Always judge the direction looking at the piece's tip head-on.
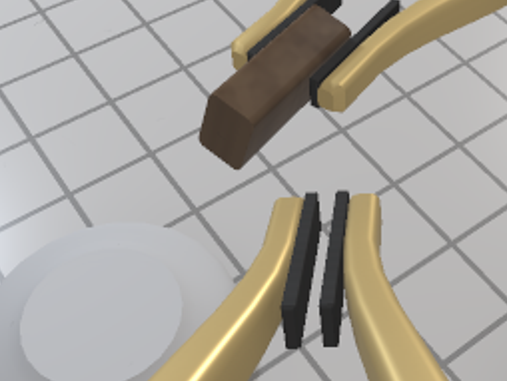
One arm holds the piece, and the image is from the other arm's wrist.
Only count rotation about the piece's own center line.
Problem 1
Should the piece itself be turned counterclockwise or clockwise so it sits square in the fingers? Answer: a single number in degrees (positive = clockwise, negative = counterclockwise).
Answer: -19
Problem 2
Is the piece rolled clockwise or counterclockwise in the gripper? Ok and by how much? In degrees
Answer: 19 degrees clockwise
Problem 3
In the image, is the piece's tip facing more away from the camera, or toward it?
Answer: Toward
